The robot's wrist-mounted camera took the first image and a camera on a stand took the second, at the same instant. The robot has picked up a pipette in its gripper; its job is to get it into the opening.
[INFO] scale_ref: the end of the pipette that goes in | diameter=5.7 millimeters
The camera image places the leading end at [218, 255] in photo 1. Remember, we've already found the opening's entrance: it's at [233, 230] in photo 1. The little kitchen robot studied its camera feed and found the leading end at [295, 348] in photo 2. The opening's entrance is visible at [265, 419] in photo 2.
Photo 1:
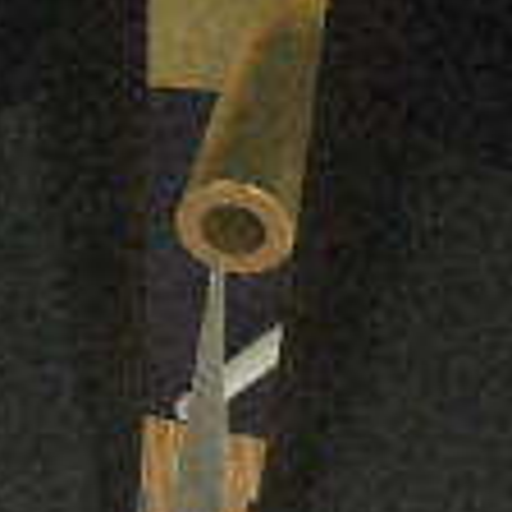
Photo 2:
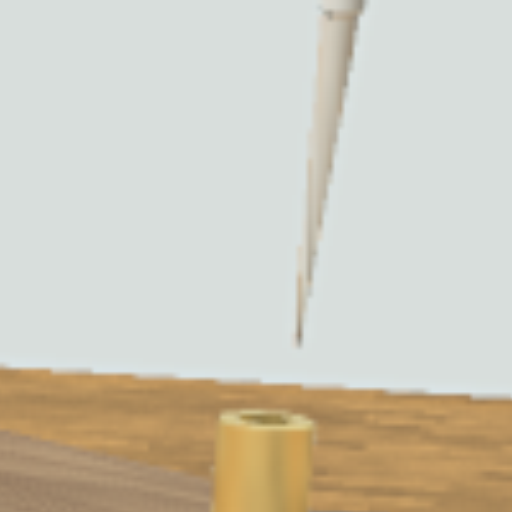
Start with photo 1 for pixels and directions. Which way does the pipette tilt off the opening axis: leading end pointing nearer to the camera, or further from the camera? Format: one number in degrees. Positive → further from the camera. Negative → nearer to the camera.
5

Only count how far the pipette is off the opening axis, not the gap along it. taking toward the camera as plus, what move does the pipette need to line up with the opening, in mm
-3.7 mm

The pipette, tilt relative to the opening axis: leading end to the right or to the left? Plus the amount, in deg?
6° left

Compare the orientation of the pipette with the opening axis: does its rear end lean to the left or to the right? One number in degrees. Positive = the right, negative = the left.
6
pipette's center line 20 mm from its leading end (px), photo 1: [211, 345]
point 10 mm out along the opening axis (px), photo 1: [220, 272]
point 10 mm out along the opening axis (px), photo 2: [270, 356]
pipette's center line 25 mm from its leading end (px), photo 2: [316, 193]
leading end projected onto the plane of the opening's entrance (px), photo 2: [290, 420]
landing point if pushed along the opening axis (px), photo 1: [233, 207]
